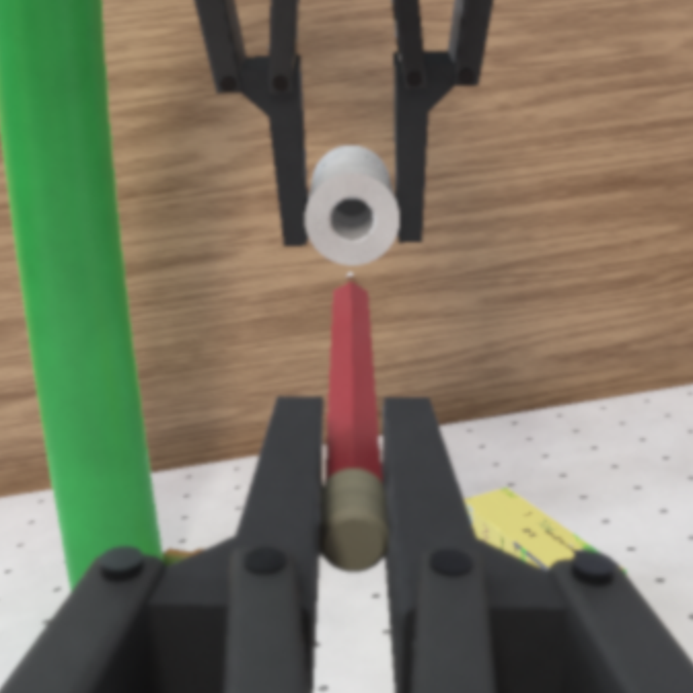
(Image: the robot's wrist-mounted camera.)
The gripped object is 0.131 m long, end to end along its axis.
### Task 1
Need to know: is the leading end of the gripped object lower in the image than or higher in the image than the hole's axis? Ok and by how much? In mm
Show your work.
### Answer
Leading end at x=350, y=274, hole at x=352, y=219
Gap along the axis ≈ 35.6 mm
Pushed straight in, it lands at x=349, y=243
Its miss has a component of 23.3 px toward the bottom of the picture
Scale that way ≈ 3.23 px/mm
Offset = 23.3 / 3.23 = 7.2 mm
Final answer: 7.2 mm lower

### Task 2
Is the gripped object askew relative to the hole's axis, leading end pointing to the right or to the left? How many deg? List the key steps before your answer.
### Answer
Leading end at x=350, y=274
50 mm back along its center line: x=351, y=338
If it were straight, that would be at x=351, y=336
The difference has a component of 0.3 px to the left
At about 4.63 px/mm, that's 0.3 / 4.63 = 0.1 mm
Its rear end leans asin(0.1 / 50) = 0° that way
Final answer: 0°

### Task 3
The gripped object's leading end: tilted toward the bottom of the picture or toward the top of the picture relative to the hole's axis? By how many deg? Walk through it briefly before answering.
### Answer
Leading end at x=350, y=274
50 mm back along its center line: x=351, y=338
If it were straight, that would be at x=351, y=336
The difference has a component of 2.7 px toward the bottom of the picture
At about 4.4 px/mm, that's 2.7 / 4.4 = 0.6 mm
Its rear end leans asin(0.6 / 50) = 1° that way, so its leading end points toward the top of the picture
Final answer: 1° up
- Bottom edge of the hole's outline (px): x=352, y=240
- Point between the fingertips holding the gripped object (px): x=352, y=454
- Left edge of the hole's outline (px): x=330, y=219
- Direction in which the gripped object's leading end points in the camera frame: [-0.01, -0.24, 0.97]
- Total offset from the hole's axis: 7.3 mm
